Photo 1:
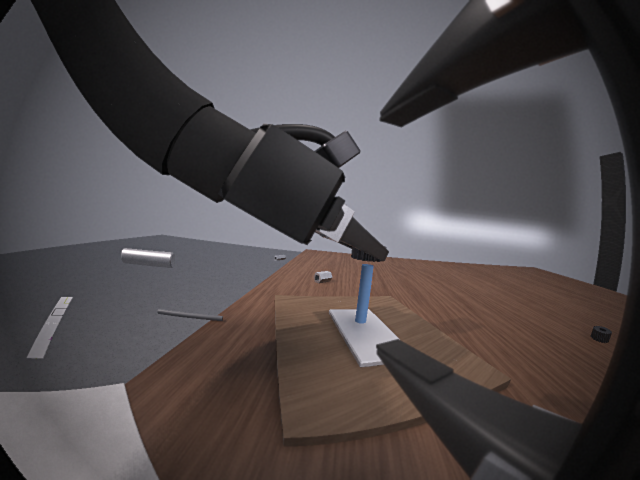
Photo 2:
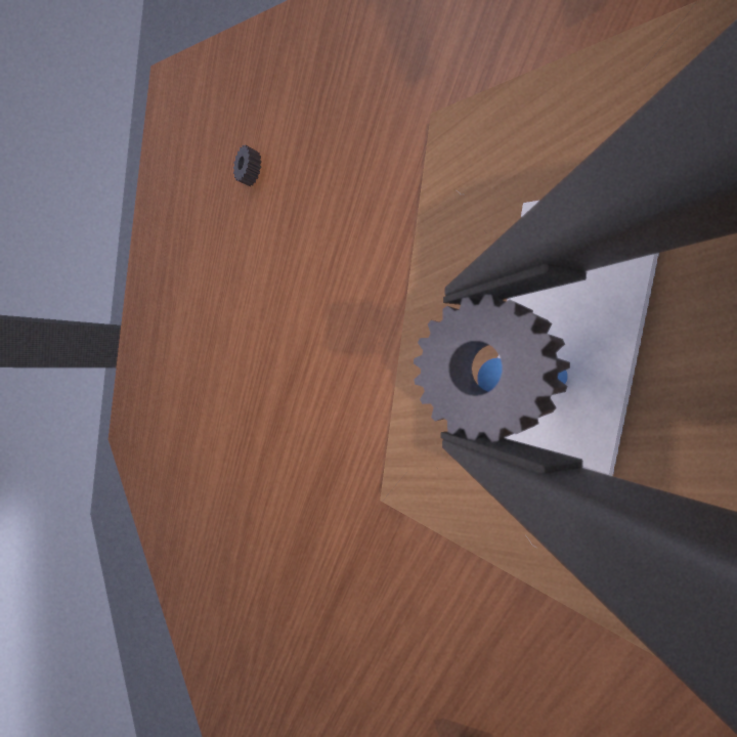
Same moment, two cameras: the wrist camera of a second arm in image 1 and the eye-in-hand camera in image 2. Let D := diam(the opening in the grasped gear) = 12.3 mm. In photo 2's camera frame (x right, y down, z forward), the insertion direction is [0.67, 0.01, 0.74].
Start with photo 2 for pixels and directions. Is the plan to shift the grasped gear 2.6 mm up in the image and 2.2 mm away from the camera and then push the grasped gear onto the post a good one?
Not yet. That move goes the wrong way. Shift the grasped gear 2.6 mm down in the image and 2.2 mm away from the camera. Then slide it straight on.
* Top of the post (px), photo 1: [367, 265]
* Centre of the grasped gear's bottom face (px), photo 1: [368, 258]
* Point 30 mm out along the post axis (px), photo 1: [371, 233]
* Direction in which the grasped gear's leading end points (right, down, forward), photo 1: [-0.09, 0.99, 0.07]
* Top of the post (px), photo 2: [497, 378]
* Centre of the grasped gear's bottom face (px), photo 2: [495, 368]
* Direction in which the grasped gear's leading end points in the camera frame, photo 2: [0.67, 0.01, 0.74]
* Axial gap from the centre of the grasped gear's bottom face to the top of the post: 6.9 mm
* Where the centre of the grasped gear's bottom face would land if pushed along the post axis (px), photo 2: [505, 368]
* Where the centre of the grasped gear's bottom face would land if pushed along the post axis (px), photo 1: [367, 265]
